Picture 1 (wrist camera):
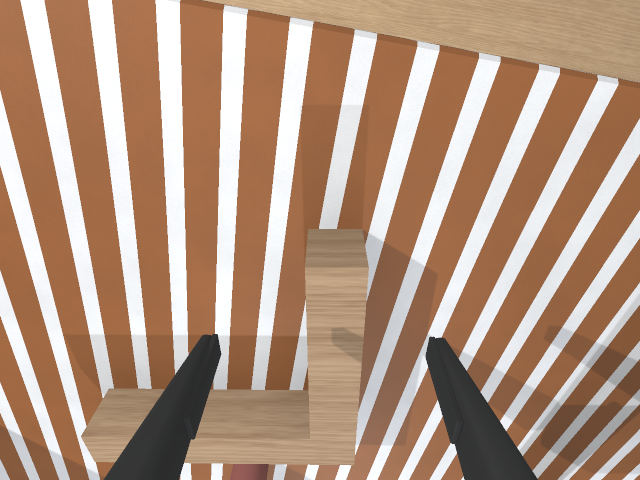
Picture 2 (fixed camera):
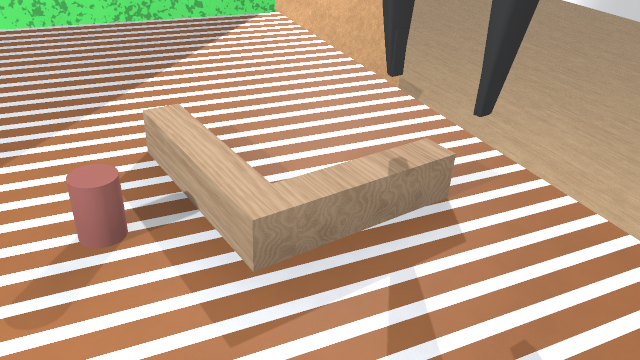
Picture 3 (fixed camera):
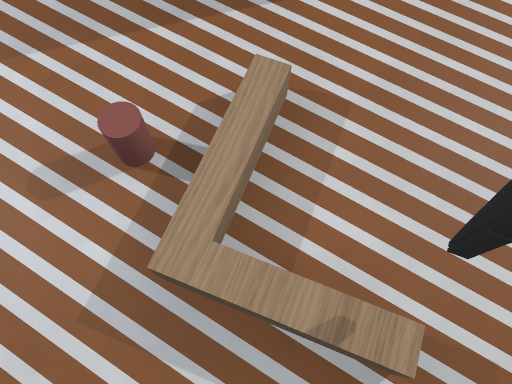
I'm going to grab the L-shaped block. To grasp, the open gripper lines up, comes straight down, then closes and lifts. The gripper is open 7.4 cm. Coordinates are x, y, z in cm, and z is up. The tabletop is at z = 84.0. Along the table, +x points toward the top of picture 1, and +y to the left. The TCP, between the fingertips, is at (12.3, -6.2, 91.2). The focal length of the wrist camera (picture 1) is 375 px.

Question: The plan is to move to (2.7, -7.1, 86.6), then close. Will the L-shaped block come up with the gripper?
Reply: Yes
